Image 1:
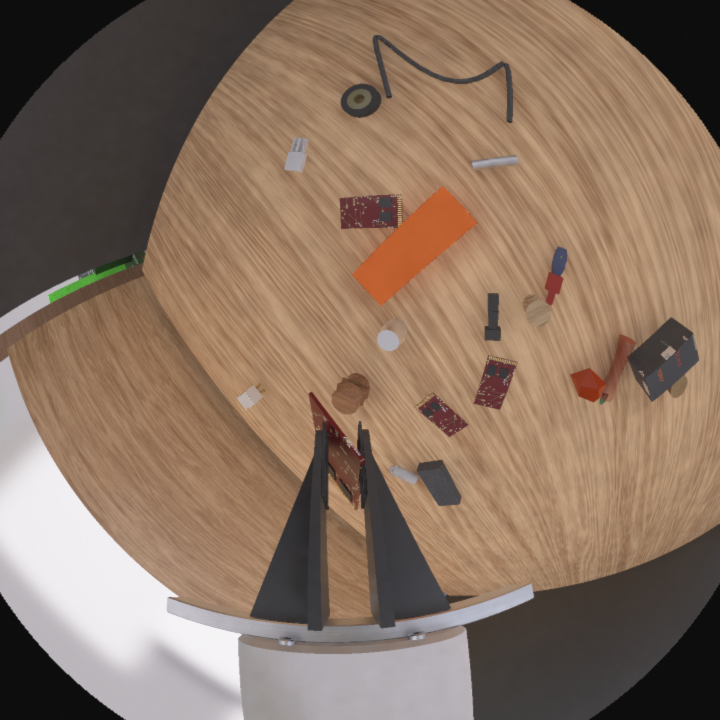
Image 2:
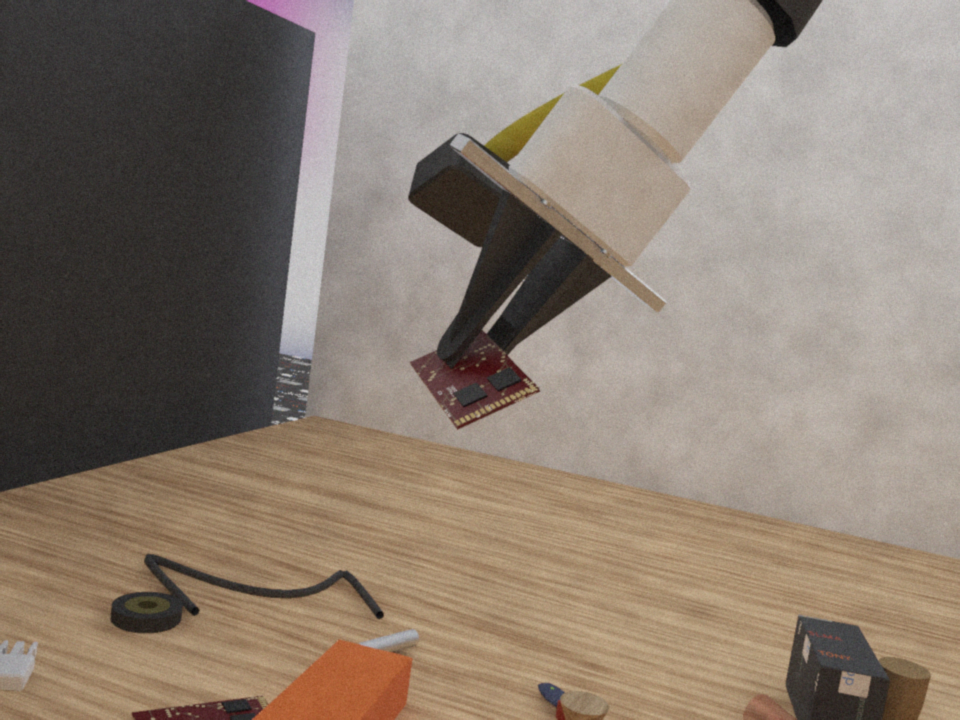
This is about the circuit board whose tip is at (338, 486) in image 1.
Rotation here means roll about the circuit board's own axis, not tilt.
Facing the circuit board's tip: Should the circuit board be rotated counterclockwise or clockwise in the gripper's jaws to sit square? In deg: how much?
counterclockwise, 32°

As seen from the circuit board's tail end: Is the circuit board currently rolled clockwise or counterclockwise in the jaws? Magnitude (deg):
counterclockwise, 32°

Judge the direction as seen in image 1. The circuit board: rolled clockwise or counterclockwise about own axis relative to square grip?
counterclockwise

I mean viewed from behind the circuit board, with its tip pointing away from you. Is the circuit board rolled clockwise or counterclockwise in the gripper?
counterclockwise

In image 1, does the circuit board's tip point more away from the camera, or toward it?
away
